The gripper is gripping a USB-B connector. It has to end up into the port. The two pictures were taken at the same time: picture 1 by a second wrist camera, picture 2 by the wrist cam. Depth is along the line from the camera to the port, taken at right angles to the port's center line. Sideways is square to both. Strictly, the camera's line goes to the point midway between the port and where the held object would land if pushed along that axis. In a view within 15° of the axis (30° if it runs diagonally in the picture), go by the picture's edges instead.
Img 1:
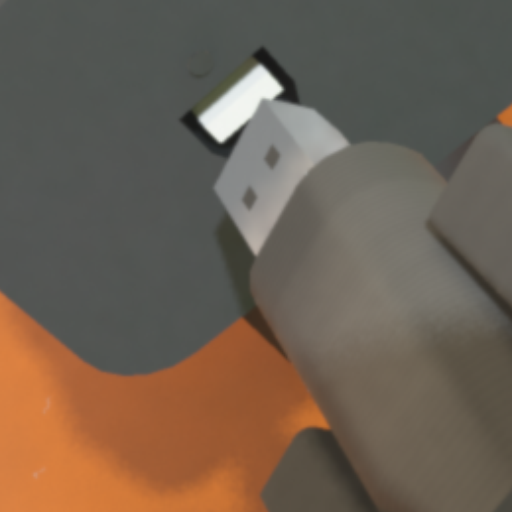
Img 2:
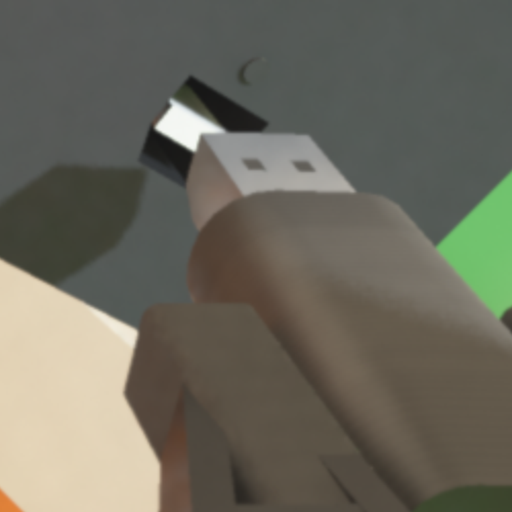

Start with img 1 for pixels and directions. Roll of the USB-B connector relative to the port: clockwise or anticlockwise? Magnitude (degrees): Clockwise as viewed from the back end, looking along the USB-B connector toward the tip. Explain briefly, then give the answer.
Across its tip, its midline runs from [253, 195] to [303, 105]
Matched to the port, that would run from [235, 185] to [322, 116]
So it's rolled about 28° anticlockwise
Answer: 28° anticlockwise

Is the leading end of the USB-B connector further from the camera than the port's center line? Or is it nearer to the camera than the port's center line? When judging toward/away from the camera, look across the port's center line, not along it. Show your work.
Img 1: tip at [278, 151], port at [247, 112]
Img 2: tip at [239, 176], port at [197, 138]
Let g be the gap along the axis, d the offset away from img 1's camera, and s the offset to the right in img 1
s ≈ -0.2 mm
In img 1 it looks 3.9 mm out along the axis: 0.54 g + 0.84 d = 3.9
In img 2 it looks 0.8 mm across the axis (right is positive): -0.96 d + 0.28 s = 0.8
Solving: g = 8.6 mm, d = -0.9 mm
Answer: nearer

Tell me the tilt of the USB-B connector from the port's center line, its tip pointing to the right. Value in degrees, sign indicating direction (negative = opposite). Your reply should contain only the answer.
2

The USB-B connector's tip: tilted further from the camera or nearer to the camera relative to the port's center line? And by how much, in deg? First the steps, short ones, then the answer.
Tip at [278, 151]
30 mm back along its center line: [453, 389]
If it were straight, that would be at [470, 373]
The difference has a component of 4.5 px further from the camera
At about 12.1 px/mm, that's 4.5 / 12.1 = 0.4 mm
Its back end leans asin(0.4 / 30) = 1° that way, so its tip points nearer to the camera
Answer: 1° nearer
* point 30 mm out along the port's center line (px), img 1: [413, 302]
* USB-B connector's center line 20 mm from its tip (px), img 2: [337, 316]
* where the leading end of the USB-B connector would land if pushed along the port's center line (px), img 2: [203, 129]
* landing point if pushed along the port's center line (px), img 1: [239, 107]

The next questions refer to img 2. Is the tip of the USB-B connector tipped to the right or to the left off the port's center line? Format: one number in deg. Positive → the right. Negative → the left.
1
